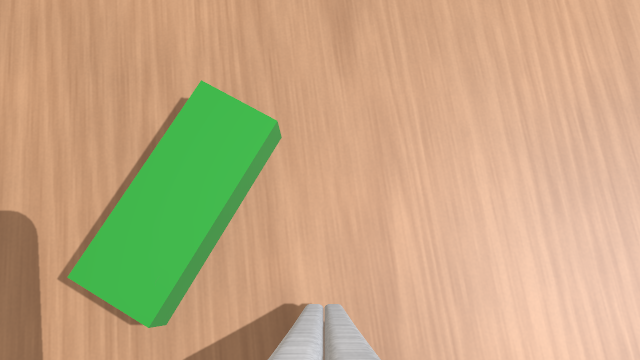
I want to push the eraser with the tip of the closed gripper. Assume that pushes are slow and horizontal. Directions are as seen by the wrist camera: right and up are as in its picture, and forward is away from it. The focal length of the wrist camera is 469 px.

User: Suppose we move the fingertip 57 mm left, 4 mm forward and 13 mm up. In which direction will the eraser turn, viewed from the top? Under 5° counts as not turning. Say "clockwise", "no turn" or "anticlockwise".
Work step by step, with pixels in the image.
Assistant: The push goes from (323, 320) to (91, 263).
In the image, it goes mostly left.
The center of mass is at (184, 201).
The push's line passes below the center of mass.
Pushing left, below the center of mass, turns it clockwise.
Answer: clockwise

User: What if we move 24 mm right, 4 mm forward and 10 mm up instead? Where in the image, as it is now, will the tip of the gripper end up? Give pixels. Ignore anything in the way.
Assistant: (423, 275)

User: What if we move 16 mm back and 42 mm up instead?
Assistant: (324, 138)
